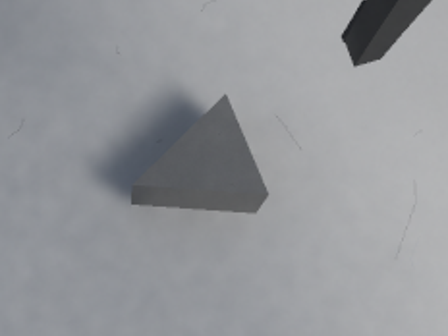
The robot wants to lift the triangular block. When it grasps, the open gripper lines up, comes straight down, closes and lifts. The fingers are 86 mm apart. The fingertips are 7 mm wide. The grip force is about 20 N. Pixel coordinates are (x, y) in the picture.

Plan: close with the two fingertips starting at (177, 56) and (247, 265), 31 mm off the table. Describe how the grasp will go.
A finger catches its edge, and pushes it aside.
